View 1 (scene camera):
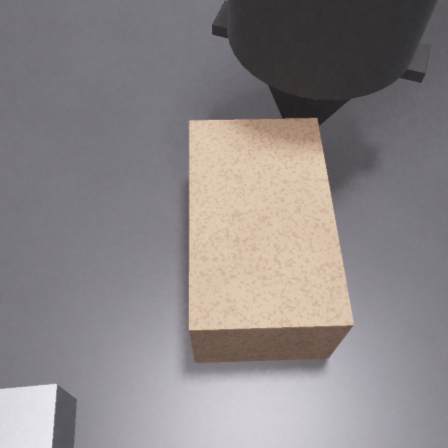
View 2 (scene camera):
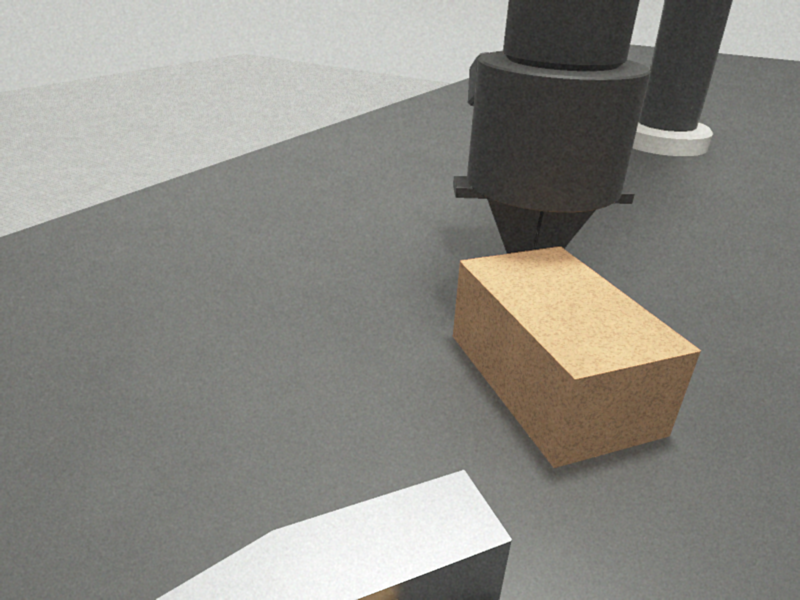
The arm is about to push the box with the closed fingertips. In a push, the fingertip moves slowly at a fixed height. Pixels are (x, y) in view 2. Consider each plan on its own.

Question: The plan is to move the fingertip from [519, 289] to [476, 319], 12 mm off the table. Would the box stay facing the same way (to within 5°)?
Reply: No

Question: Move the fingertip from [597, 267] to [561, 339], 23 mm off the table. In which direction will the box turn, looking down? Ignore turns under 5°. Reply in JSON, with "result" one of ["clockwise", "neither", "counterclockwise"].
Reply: {"result": "counterclockwise"}

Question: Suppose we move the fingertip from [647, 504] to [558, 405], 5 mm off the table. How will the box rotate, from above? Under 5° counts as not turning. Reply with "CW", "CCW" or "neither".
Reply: CW

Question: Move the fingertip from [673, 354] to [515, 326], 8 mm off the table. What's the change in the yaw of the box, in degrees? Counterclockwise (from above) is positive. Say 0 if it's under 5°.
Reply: 41

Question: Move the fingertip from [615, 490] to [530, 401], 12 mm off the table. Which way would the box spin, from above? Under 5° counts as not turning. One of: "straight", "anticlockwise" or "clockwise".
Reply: clockwise

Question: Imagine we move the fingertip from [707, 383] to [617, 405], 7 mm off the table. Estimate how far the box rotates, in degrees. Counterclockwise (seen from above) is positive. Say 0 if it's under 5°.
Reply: -34
